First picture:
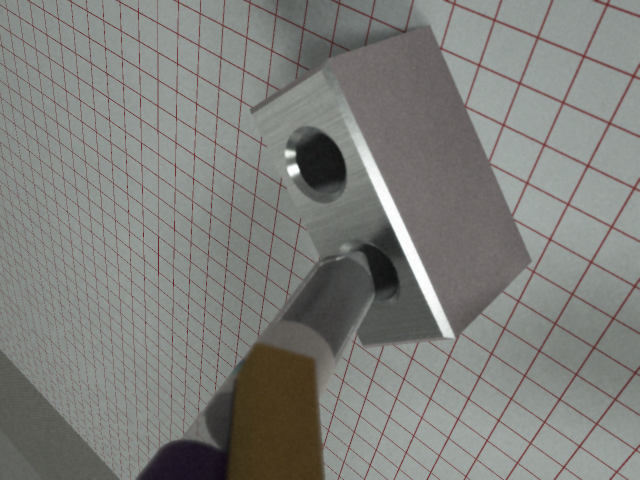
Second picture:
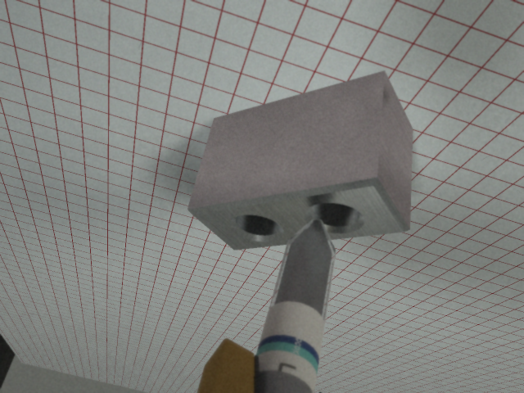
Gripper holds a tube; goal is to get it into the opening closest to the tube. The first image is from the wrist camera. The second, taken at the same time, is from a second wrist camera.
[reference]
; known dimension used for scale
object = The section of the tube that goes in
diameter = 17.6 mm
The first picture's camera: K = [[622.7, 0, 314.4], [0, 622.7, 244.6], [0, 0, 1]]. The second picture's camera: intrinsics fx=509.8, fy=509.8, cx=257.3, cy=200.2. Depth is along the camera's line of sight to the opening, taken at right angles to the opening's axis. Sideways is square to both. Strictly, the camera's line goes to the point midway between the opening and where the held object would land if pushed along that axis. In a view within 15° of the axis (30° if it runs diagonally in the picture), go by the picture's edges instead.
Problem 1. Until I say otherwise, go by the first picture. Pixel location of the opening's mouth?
(367, 275)
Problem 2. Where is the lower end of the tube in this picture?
(359, 258)
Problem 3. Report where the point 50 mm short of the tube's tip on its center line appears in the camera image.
(290, 364)
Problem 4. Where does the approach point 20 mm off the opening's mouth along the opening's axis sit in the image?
(322, 308)
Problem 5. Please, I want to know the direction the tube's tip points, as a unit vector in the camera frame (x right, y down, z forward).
[0.35, -0.42, 0.84]
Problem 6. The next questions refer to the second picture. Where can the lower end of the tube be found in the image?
(317, 222)
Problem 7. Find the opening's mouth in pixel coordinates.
(334, 218)
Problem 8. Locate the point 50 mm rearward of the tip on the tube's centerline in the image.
(293, 328)
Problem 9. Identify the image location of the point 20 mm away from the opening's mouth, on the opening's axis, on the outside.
(328, 267)
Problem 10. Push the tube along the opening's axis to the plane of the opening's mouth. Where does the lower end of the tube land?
(317, 218)
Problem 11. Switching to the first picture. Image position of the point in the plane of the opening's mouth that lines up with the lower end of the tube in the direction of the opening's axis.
(363, 255)
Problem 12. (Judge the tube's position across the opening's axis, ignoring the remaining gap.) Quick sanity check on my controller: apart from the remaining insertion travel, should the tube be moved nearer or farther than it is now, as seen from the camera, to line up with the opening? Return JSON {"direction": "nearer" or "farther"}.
{"direction": "farther"}
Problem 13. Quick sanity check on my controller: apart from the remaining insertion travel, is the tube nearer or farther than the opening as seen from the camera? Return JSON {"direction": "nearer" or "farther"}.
{"direction": "nearer"}
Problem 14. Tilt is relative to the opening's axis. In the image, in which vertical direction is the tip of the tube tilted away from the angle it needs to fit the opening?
Up
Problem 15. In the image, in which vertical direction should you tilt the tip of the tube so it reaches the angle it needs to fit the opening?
Down
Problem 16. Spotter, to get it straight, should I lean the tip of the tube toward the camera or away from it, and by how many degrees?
Toward the camera, 16.6°
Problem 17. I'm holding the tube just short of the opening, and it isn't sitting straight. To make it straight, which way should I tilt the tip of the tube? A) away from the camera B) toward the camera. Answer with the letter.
B
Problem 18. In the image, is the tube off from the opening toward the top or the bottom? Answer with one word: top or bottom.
top
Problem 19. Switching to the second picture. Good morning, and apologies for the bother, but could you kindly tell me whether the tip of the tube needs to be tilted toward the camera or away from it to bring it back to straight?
Toward
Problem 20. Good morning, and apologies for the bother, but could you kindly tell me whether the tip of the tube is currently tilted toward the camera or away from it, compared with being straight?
Away
